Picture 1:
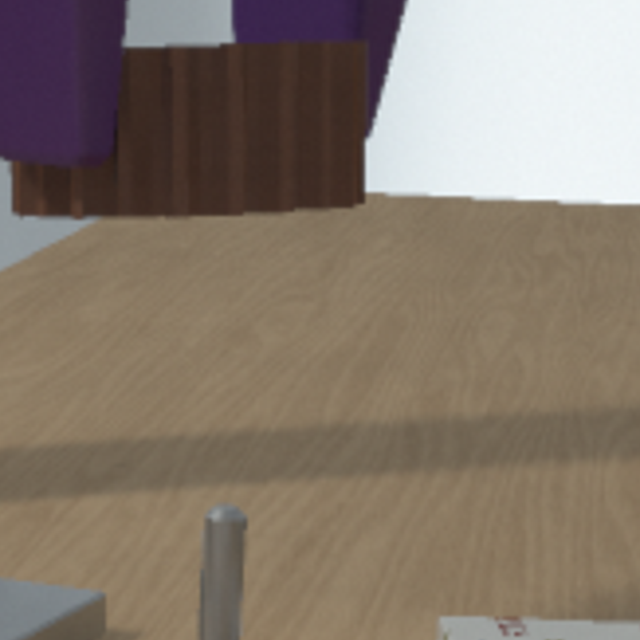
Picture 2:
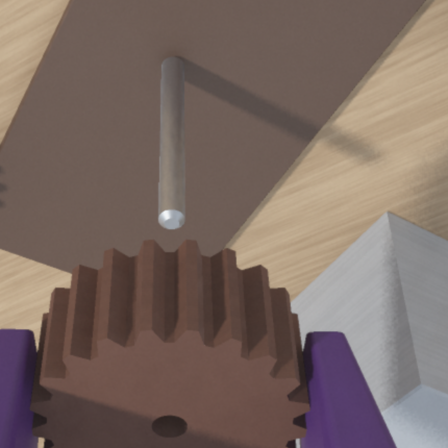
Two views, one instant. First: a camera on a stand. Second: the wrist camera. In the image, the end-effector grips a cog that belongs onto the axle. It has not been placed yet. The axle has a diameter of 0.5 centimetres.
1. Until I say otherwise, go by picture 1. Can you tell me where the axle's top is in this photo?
x=225, y=507
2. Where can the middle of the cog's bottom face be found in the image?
x=187, y=208
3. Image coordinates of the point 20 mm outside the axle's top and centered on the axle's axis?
x=235, y=336
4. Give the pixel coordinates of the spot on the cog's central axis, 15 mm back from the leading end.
x=186, y=74
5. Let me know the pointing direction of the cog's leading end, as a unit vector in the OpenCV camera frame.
[0.03, 0.97, 0.25]
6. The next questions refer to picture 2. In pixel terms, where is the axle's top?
x=171, y=223
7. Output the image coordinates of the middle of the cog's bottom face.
x=170, y=337
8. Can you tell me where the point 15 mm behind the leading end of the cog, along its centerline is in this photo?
x=169, y=410
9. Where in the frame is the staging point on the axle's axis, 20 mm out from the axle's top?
x=171, y=304
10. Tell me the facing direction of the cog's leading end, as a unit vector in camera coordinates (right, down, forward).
[0.01, -0.73, 0.68]
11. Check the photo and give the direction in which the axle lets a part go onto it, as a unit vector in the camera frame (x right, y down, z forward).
[0.01, -0.79, 0.62]
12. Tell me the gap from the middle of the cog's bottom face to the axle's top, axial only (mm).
34 mm
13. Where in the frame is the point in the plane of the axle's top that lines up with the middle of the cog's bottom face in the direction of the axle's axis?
x=171, y=191
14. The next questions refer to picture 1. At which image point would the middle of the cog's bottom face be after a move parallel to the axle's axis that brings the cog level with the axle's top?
x=174, y=496
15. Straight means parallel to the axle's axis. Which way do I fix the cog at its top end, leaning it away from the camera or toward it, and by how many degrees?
Toward the camera, 3°
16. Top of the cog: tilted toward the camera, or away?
Away
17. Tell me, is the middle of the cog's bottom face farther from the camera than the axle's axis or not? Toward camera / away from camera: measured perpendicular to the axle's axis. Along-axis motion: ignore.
yes
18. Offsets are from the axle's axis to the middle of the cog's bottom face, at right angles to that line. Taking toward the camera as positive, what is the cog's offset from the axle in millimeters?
-5 mm
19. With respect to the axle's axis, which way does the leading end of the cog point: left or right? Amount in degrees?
right, 4°
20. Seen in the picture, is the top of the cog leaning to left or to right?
left
